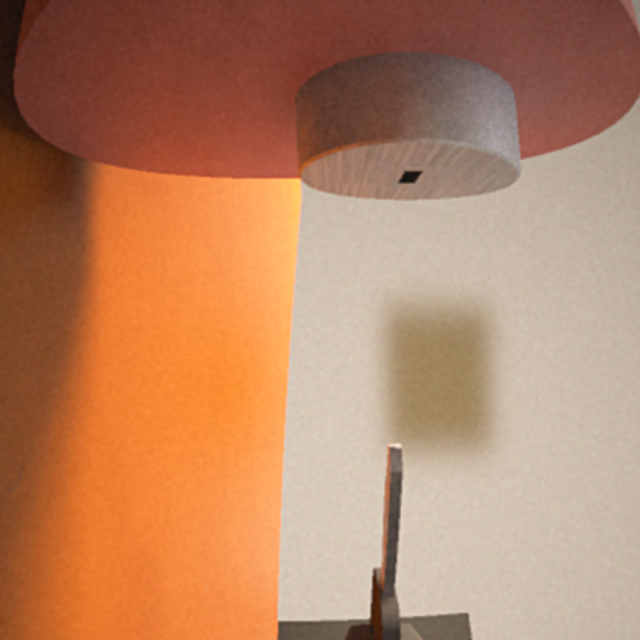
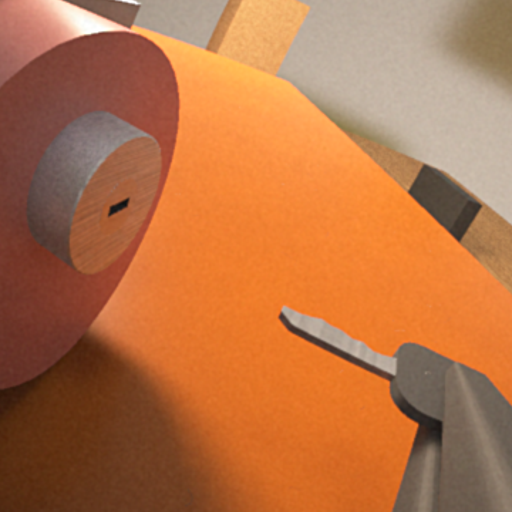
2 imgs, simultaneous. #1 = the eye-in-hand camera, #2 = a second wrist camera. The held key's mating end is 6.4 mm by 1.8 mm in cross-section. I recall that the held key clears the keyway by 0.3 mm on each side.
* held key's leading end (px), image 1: (394, 445)
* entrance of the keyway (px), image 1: (409, 177)
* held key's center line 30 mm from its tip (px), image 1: (384, 610)
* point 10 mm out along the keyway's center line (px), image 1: (412, 244)
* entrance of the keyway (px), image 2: (118, 206)
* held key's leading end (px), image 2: (280, 311)
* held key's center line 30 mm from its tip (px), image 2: (416, 379)
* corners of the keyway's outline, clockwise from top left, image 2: (109, 206), (129, 196), (127, 207), (107, 217)
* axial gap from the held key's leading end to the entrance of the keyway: 39 mm
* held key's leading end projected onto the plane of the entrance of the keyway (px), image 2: (116, 218)
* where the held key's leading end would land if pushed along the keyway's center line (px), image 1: (389, 176)
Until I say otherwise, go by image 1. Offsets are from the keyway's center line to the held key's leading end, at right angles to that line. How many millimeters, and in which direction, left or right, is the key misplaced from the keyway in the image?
3 mm, left
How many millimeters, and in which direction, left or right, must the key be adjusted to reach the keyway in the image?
3 mm, right
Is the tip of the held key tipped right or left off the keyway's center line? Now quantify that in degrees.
right, 2°
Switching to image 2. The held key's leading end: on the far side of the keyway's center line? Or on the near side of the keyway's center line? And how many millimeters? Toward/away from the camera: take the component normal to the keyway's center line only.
far side, 2 mm
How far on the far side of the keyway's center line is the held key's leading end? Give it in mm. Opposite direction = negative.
+2
